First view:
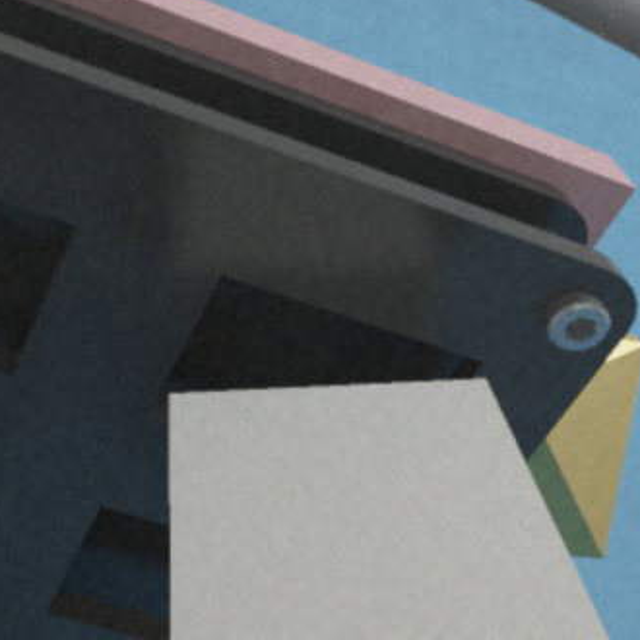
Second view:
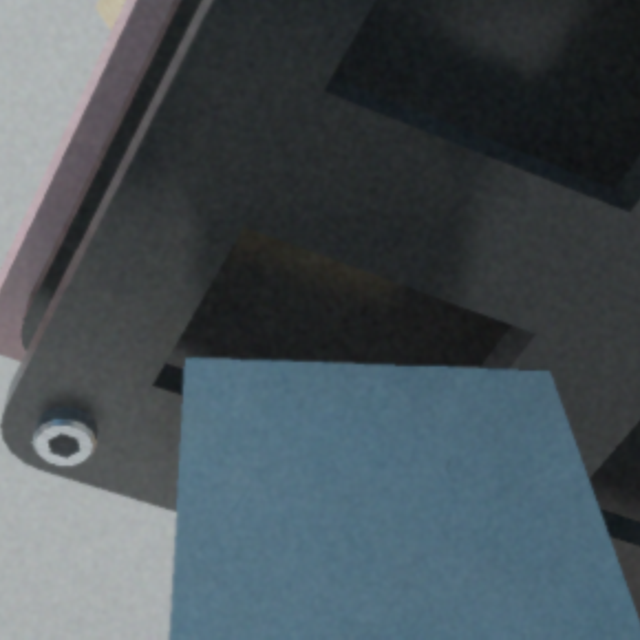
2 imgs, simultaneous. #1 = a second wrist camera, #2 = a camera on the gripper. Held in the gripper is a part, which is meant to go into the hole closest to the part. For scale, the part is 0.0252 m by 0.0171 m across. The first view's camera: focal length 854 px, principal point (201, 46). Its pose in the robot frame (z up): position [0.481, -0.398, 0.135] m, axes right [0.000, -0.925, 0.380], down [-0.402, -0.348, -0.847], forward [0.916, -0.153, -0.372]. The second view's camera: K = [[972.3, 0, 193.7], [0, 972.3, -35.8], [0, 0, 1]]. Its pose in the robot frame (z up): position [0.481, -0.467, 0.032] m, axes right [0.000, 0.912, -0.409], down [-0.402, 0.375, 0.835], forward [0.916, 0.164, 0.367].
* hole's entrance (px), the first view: (313, 389)
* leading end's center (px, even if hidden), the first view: (324, 459)
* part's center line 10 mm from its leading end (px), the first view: (347, 571)
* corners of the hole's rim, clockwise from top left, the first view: (221, 274), (484, 362), (393, 490), (147, 416)
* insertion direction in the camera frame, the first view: [0.00, -0.40, 0.92]
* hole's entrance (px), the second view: (341, 360)
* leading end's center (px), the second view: (355, 440)
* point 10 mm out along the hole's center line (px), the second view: (360, 468)
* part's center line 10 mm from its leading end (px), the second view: (372, 575)
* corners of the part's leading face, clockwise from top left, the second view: (195, 357), (534, 370), (502, 515), (194, 503)
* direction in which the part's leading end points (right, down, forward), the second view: [0.04, -0.43, 0.90]
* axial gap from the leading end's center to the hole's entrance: 7.6 mm
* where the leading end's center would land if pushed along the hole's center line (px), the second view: (341, 360)
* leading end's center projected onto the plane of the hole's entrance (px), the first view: (313, 389)
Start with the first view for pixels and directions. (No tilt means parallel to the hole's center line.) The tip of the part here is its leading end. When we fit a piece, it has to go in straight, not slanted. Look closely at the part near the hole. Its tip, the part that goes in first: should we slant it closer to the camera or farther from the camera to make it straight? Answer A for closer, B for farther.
A
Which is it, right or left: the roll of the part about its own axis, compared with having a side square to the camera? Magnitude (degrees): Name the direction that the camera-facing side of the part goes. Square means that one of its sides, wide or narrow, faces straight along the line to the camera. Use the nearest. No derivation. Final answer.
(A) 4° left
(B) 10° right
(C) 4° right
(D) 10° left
B
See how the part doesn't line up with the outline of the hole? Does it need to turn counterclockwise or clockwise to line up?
clockwise
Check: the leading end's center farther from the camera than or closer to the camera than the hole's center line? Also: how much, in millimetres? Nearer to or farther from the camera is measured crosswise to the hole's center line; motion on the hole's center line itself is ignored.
0.0 mm
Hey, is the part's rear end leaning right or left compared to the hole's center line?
right
